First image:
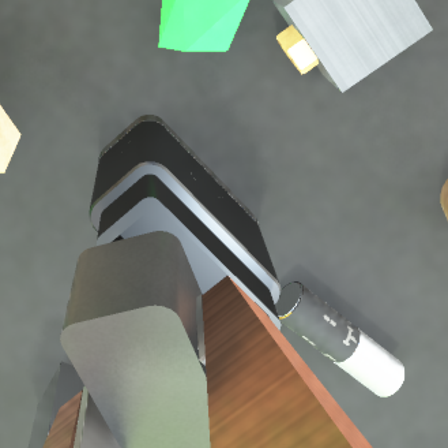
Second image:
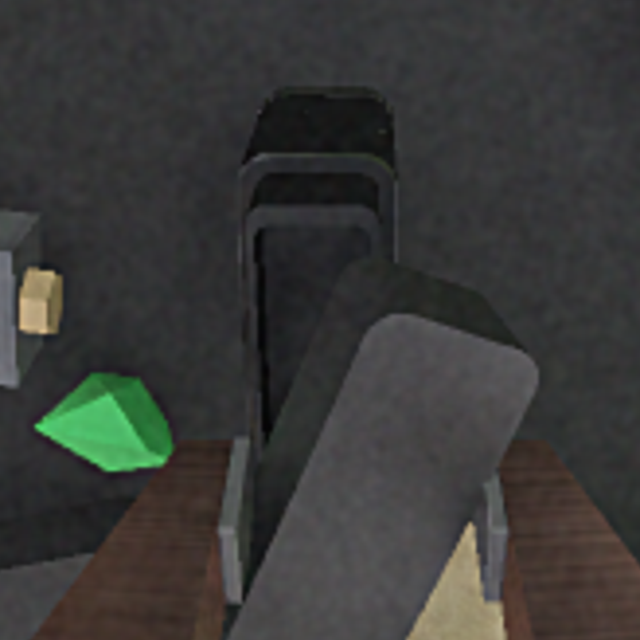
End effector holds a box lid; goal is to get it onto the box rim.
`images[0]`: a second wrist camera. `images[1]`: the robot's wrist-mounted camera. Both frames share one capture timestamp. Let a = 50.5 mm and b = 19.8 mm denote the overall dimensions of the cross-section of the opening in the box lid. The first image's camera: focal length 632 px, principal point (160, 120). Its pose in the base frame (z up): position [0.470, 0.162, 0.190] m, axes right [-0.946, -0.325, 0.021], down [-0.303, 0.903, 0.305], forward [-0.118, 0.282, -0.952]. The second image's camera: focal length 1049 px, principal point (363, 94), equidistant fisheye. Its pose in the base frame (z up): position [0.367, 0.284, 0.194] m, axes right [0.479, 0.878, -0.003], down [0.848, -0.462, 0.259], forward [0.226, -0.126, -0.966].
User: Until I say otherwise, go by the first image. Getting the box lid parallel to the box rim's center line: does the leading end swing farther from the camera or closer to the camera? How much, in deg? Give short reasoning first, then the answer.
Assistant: Leading end at (164, 330)
20 mm back along its center line: (161, 409)
If it were straight, that would be at (167, 395)
The difference has a component of 14.7 px farther from the camera
At about 4.27 px/mm, that's 14.7 / 4.27 = 3.4 mm
Its tail end leans asin(3.4 / 20) = 10° that way, so its leading end points closer to the camera
So: Farther, 10°
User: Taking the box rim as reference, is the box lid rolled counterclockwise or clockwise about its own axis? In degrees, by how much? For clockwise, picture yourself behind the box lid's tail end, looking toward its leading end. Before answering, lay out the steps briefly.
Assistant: Across its leading end, its midline runs from (117, 340) to (213, 319)
Matched to the box rim, that would run from (128, 353) to (202, 305)
So it's rolled about 23° clockwise
So: Clockwise, 23°
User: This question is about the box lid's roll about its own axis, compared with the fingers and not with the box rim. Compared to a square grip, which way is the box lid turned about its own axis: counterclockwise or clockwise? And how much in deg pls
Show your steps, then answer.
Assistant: Across its leading end, its midline runs from (117, 340) to (213, 319)
Square in the fingers, that would run from (127, 353) to (203, 305)
So it's rolled about 23° clockwise
So: Clockwise, 23°
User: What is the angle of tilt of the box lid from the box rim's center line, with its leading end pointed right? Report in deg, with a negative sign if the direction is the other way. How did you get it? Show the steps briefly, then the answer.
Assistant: Leading end at (164, 330)
20 mm back along its center line: (161, 409)
If it were straight, that would be at (167, 395)
The difference has a component of 7.4 px left
At about 5.21 px/mm, that's 7.4 / 5.21 = 1.4 mm
Its tail end leans asin(1.4 / 20) = 4° that way, so its leading end points right
So: +4
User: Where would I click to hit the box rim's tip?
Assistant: (191, 285)
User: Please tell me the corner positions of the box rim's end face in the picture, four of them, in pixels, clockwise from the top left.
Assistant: (91, 243), (150, 192), (285, 326), (227, 370)
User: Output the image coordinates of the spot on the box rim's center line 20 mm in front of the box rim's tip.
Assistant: (197, 337)
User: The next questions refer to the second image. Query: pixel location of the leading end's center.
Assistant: (351, 443)
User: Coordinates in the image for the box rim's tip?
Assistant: (314, 360)
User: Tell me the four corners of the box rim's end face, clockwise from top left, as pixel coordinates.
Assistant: (244, 205), (379, 206), (377, 493), (258, 492)
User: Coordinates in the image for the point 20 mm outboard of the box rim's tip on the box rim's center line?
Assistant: (308, 433)
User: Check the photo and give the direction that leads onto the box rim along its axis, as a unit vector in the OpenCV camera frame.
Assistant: [0.00, -0.26, 0.97]
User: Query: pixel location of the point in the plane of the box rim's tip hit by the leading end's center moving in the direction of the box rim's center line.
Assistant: (352, 384)
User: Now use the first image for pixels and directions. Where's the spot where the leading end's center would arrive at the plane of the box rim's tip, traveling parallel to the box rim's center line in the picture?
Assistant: (162, 289)
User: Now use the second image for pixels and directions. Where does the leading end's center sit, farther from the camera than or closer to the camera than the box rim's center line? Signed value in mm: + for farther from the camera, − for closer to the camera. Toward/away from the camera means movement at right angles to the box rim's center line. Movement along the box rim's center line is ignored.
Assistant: +3.7
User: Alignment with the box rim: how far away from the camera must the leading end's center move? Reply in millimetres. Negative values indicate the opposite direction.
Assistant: -3.7
